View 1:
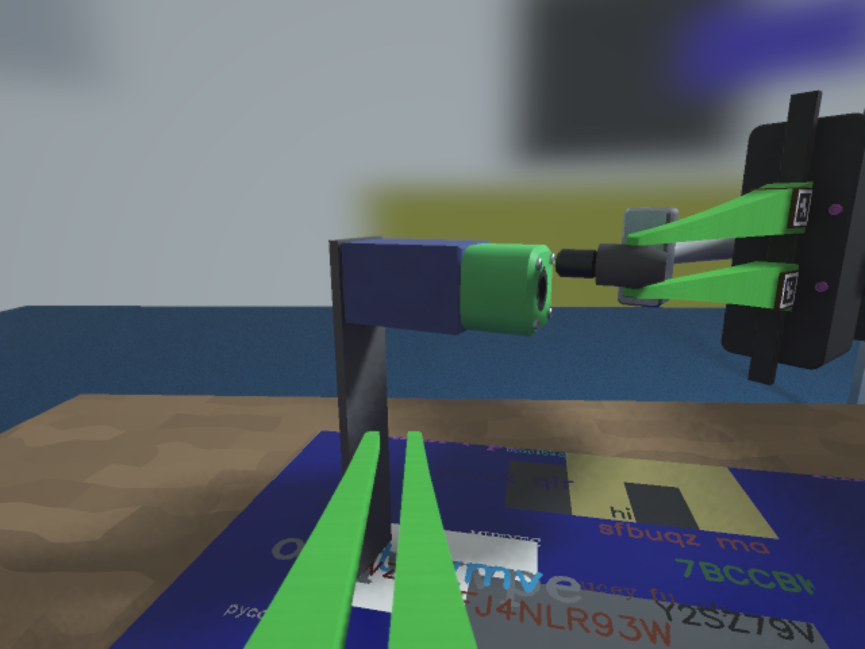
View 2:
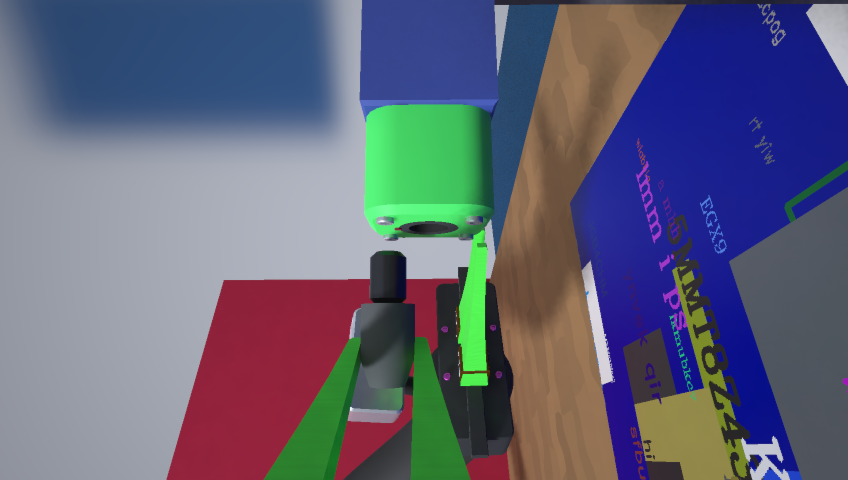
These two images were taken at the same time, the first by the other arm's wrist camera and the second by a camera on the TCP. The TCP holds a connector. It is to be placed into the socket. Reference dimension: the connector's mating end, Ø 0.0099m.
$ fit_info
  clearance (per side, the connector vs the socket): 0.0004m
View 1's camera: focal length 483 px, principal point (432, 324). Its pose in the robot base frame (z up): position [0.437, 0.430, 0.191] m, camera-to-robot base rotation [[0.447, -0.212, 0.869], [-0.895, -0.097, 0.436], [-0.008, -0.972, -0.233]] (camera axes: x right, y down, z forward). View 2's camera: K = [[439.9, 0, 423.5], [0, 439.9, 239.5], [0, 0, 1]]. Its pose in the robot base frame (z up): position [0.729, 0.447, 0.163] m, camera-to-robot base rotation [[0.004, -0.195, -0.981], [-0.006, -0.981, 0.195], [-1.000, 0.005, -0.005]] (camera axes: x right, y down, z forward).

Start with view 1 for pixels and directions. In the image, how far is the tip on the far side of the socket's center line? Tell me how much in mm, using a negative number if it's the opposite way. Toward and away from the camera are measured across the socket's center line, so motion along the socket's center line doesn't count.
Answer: -5.5
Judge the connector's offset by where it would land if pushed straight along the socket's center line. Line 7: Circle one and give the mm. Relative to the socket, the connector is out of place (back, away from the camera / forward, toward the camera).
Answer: Forward, toward the camera, 5.5 mm
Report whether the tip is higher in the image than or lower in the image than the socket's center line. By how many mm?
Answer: 10.2 mm higher
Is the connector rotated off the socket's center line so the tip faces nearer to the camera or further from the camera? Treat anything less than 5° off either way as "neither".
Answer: neither
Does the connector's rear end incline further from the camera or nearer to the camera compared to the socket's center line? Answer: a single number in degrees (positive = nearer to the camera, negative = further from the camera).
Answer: 0
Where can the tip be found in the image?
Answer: (557, 262)
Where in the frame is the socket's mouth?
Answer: (542, 290)
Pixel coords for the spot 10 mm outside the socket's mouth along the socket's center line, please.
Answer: (569, 292)
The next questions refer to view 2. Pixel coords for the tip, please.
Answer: (388, 252)
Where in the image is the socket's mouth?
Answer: (428, 228)
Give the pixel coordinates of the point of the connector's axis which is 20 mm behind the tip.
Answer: (387, 327)
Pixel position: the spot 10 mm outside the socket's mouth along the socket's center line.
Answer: (428, 265)
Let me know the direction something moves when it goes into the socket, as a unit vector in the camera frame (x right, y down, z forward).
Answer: [-0.01, -0.98, 0.19]
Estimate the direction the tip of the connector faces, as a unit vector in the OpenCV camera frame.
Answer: [-0.01, -0.98, 0.19]
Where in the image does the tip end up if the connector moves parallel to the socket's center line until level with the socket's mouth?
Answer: (388, 231)
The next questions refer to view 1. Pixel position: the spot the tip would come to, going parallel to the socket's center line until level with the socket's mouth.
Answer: (540, 262)
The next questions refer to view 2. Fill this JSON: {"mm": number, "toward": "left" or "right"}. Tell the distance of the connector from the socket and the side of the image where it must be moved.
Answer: {"mm": 10.8, "toward": "right"}
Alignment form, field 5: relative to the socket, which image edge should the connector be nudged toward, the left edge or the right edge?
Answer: Right edge
